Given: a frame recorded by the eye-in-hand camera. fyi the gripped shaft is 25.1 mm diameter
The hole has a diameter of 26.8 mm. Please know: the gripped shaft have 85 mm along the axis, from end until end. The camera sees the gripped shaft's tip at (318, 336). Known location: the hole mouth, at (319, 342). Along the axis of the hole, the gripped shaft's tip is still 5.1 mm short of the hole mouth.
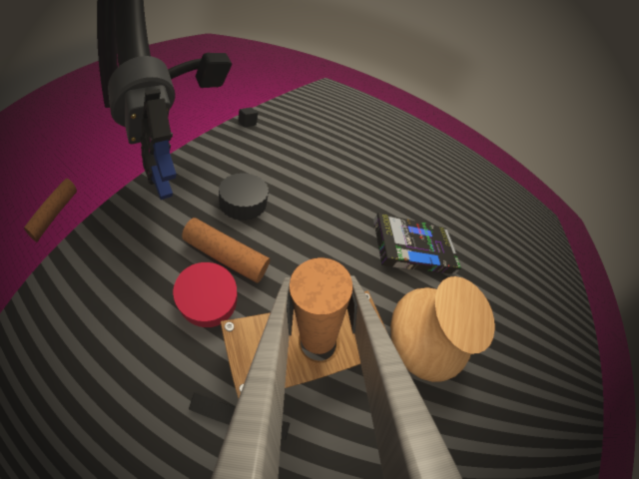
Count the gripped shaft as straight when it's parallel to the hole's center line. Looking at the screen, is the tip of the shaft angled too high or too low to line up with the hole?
Too high

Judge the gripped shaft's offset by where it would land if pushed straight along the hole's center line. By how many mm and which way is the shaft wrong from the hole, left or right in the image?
2.0 mm left

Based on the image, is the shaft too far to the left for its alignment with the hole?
Yes

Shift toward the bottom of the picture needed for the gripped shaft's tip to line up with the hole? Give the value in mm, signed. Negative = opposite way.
2.6

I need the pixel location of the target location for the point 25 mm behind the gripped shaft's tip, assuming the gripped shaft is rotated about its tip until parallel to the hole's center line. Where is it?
(329, 325)

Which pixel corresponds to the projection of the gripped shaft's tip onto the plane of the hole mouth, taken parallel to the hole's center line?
(316, 338)

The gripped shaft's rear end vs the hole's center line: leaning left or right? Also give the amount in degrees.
14° left

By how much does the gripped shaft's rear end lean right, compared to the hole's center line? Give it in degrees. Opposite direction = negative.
-14

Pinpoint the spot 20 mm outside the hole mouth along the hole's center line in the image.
(327, 334)

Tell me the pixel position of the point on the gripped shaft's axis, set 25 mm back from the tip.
(319, 326)
